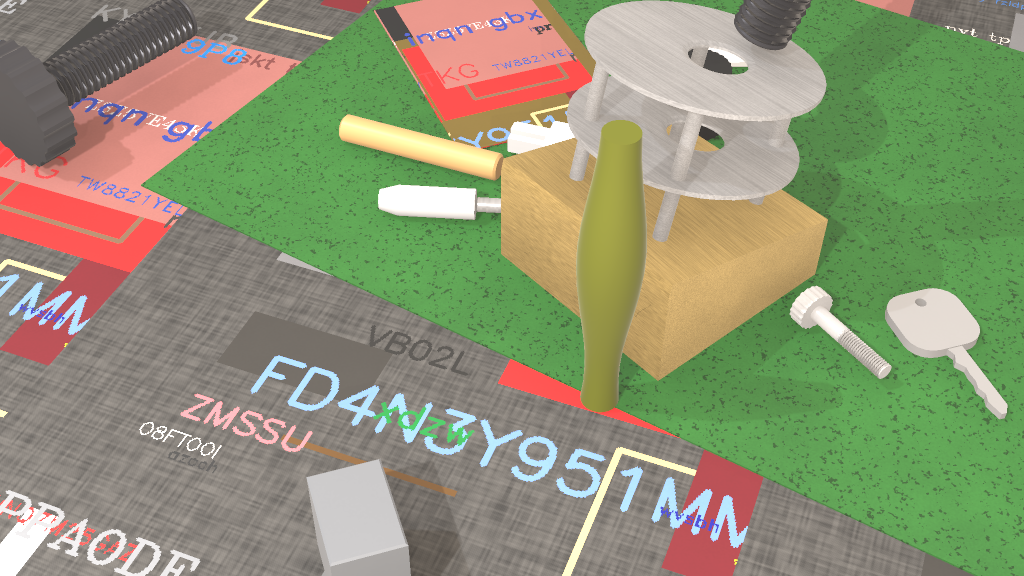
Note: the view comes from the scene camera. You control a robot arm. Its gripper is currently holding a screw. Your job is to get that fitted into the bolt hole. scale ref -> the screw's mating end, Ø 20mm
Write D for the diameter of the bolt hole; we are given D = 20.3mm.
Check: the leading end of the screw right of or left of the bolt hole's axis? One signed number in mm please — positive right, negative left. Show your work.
Tip at (759, 33), bolt hole at (719, 57)
Gap along the axis ≈ 6.6 mm
Pushed straight in, it lands at (754, 51)
Its miss has a component of 31.8 px right
Scale that way ≈ 3.08 px/mm
Offset = 31.8 / 3.08 = 10.3 mm
Answer: 10.3

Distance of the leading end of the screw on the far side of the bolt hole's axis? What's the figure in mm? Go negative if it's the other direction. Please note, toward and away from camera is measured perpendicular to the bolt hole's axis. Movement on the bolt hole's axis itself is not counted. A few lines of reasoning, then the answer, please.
Tip at (759, 33), bolt hole at (719, 57)
Gap along the axis ≈ 6.6 mm
Pushed straight in, it lands at (754, 51)
Its miss has a component of 15.0 px away from the camera
Scale that way ≈ 1.23 px/mm
Offset = 15.0 / 1.23 = 12.2 mm
Answer: 12.2

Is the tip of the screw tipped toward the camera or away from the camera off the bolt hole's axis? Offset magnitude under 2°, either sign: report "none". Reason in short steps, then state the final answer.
If it were straight, the screw would be seen about 68° from end-on
It's seen about 65° from end-on
Its back end leans 68 - 65 = 3° toward the camera, so its tip points away from the camera
Answer: Away

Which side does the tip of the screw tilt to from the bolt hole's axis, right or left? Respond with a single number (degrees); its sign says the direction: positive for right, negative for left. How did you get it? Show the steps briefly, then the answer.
Tip at (759, 33)
10 mm back along its center line: (773, 7)
If it were straight, that would be at (768, 5)
The difference has a component of 5.8 px right
At about 3.12 px/mm, that's 5.8 / 3.12 = 1.9 mm
Its back end leans asin(1.9 / 10) = 11° that way, so its tip points left
Answer: -11

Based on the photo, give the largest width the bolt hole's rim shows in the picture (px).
63

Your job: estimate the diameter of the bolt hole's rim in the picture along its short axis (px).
25

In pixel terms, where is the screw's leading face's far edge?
(763, 21)

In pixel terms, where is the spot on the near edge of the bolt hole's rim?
(715, 69)

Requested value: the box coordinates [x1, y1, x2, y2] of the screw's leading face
[734, 16, 784, 50]

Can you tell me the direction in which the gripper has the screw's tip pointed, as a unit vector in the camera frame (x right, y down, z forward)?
[-0.33, 0.69, 0.64]
